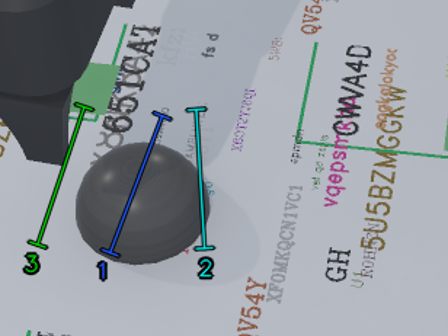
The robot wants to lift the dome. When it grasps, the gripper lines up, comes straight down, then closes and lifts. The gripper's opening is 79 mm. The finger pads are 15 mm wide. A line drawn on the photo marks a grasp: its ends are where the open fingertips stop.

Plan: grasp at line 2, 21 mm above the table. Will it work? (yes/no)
no
